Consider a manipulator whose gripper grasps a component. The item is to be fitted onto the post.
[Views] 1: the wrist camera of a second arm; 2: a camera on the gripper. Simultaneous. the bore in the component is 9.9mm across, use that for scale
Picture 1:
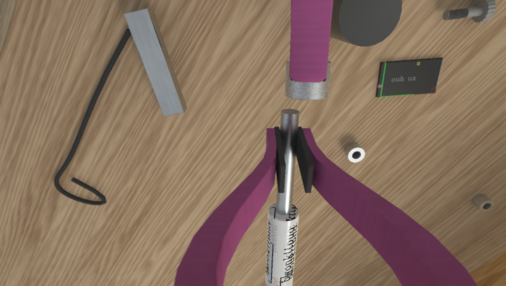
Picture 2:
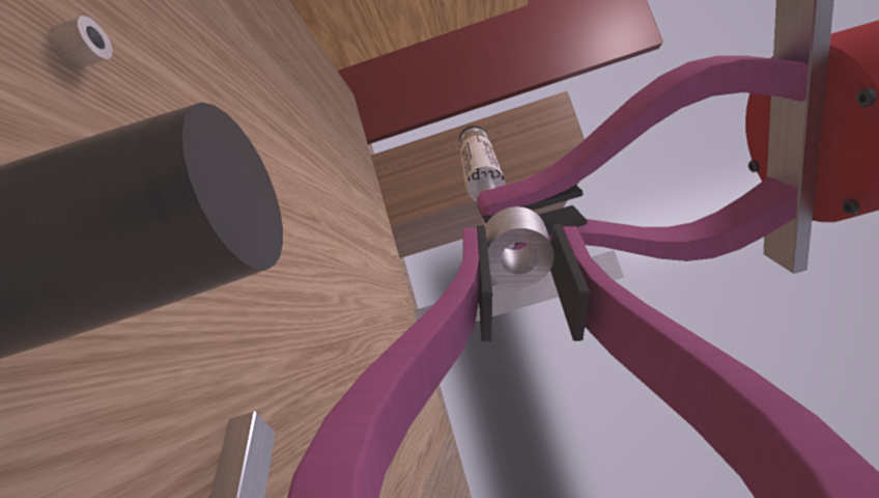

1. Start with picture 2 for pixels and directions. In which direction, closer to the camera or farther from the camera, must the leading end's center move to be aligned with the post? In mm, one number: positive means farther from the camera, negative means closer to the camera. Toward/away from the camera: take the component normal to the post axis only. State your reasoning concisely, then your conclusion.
Picture 2: leading end at (514,235), post at (501,243)
Picture 1: leading end at (306,95), post at (290,111)
Let g be the gap along the axis, d the offset away from picture 2's camera, and s the offset to the right in picture 2
s ≈ 4.5 mm
In picture 2 it looks -1.3 mm out along the axis: 0.46 g + 0.89 d - 0.03 s = -1.3
In picture 1 it looks 6.9 mm out along the axis: 0.96 g - 0.06 d - 0.29 s = 6.9
Solving: g = 8.2 mm, d = -5.5 mm
Answer: 5.5
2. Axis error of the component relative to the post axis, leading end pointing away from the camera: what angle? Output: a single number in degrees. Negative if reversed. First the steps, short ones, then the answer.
Leading end at (514,235)
10 mm back along its center line: (518,251)
If it were straight, that would be at (519,250)
The difference has a component of 0.6 px farther from the camera
At about 3.24 px/mm, that's 0.6 / 3.24 = 0.2 mm
Its rear end leans asin(0.2 / 10) = 1° that way, so its leading end points closer to the camera
Answer: -1
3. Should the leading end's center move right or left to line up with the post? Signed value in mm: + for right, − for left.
-4.5
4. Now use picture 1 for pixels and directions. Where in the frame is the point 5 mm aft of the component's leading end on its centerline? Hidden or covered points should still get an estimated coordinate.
(307,83)
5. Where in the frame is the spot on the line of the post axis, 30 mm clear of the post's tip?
(294,39)
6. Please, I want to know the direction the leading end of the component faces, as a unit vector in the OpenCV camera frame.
[0.01, 0.93, 0.36]
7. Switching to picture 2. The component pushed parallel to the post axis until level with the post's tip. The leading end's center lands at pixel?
(510,223)
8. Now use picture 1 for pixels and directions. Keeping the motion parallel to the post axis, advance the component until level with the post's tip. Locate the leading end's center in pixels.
(304,114)
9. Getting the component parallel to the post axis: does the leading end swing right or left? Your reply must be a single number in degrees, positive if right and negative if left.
-2
